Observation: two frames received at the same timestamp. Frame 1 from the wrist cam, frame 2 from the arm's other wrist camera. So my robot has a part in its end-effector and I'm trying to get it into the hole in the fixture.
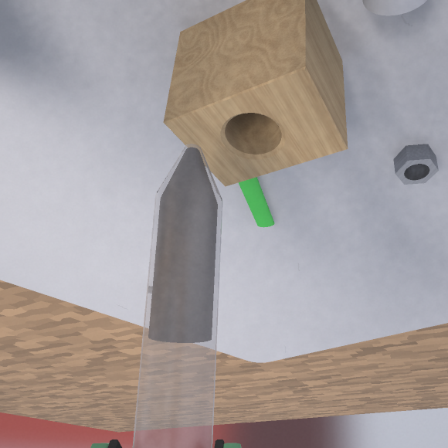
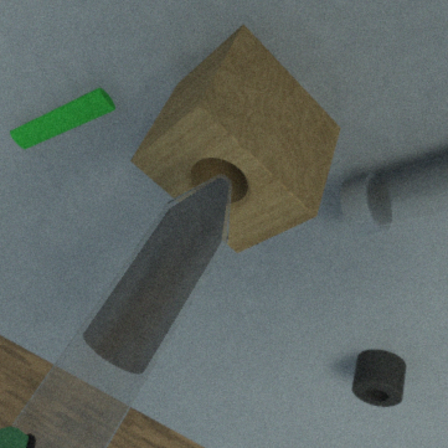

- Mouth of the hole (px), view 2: (217, 184)

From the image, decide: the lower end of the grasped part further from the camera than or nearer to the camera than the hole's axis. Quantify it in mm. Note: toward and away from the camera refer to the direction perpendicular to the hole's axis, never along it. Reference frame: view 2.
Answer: 18.4 mm nearer

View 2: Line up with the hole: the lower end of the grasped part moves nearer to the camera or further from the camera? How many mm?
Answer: 18.4 mm further
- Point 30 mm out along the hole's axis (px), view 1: (247, 223)
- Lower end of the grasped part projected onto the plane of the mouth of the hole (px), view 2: (242, 139)
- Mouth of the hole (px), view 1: (253, 137)
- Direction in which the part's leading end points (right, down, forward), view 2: [0.47, -0.74, 0.48]
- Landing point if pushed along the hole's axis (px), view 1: (199, 103)

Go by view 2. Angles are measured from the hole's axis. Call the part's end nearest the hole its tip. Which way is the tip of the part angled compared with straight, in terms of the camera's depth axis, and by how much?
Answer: Toward the camera, 7°
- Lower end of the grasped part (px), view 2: (223, 181)
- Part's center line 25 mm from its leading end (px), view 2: (172, 261)
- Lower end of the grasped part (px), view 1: (193, 148)
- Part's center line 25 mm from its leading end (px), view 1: (186, 240)
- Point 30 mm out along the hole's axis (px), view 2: (180, 265)

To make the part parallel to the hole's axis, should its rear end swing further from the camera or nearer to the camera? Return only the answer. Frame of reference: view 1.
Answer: Nearer

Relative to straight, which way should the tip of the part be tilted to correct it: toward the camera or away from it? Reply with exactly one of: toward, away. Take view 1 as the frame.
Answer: away
